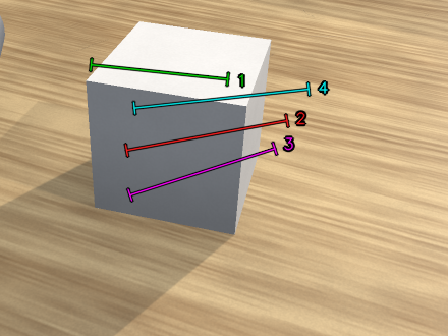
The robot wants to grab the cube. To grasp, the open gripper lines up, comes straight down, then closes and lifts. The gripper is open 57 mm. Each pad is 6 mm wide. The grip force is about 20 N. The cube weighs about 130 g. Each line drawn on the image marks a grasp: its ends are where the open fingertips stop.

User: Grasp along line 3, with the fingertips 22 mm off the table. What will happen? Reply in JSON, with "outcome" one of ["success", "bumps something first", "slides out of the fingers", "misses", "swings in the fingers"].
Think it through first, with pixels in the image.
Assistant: Open fingertips: (130, 195) and (274, 148)
Way in: clear.
The fingers overlap it by 30 mm from their tips.
They meet a corner or a slope.
That's too steep for friction to hold.
Answer: {"outcome": "slides out of the fingers"}
